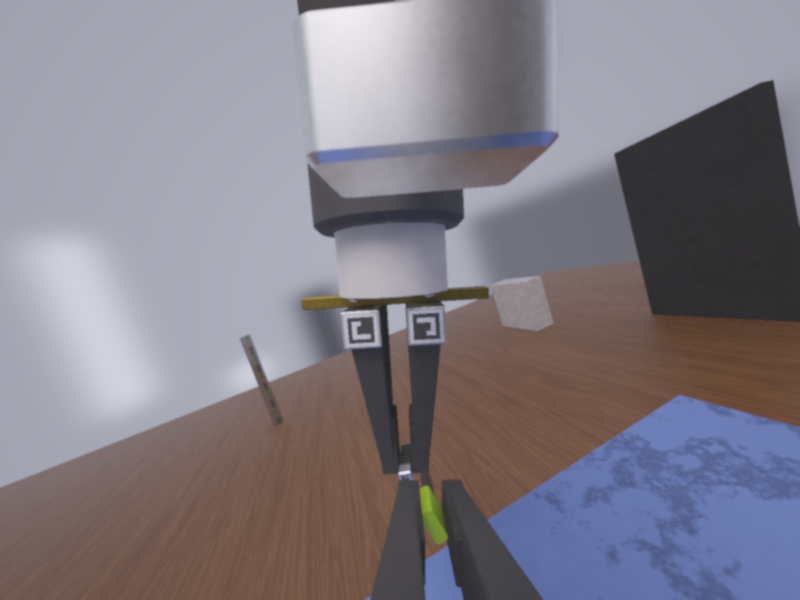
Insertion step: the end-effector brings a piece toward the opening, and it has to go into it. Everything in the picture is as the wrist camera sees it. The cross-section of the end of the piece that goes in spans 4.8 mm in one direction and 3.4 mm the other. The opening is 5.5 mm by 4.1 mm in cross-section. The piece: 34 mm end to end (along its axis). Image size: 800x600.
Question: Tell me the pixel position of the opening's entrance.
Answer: (405, 480)

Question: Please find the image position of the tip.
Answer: (425, 473)

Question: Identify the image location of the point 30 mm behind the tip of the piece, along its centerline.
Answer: (433, 519)

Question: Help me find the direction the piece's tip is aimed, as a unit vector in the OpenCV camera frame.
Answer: [-0.01, 0.00, 1.00]

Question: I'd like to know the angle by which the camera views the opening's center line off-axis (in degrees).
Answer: 33 degrees

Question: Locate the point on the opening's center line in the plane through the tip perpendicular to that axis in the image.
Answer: (405, 482)

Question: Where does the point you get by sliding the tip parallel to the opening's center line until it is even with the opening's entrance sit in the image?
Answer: (425, 470)

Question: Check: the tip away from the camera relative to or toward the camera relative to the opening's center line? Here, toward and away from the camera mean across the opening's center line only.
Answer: Toward

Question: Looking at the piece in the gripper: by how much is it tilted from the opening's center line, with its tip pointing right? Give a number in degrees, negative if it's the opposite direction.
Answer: -4

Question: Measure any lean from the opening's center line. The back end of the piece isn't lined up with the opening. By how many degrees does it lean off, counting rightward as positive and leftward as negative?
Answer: +4°

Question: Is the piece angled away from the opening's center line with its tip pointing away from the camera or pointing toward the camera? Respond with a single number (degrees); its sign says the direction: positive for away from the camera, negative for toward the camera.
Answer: 1

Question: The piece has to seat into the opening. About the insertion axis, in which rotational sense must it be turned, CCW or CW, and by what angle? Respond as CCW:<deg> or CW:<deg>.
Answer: CW:21

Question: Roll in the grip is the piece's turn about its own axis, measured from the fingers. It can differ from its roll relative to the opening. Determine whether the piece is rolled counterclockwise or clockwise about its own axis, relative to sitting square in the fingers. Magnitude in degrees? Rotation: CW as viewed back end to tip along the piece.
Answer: Counterclockwise, 31 degrees
